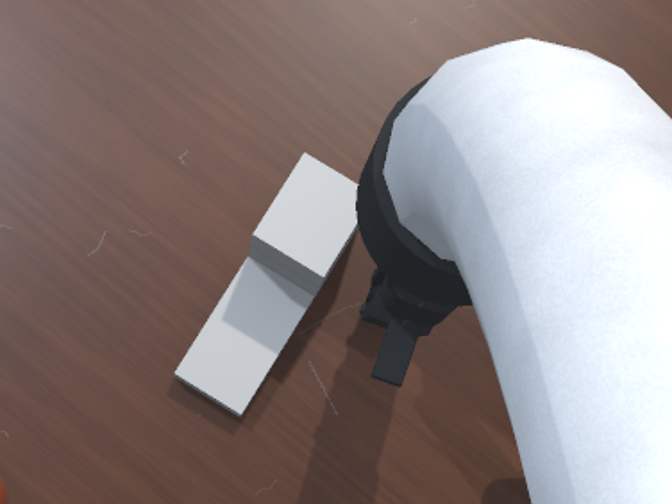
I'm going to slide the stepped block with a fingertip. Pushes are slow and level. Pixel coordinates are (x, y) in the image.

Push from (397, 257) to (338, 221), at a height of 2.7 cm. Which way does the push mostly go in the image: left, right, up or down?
left

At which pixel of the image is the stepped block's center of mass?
(292, 256)

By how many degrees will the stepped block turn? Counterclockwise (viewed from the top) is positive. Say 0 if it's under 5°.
18
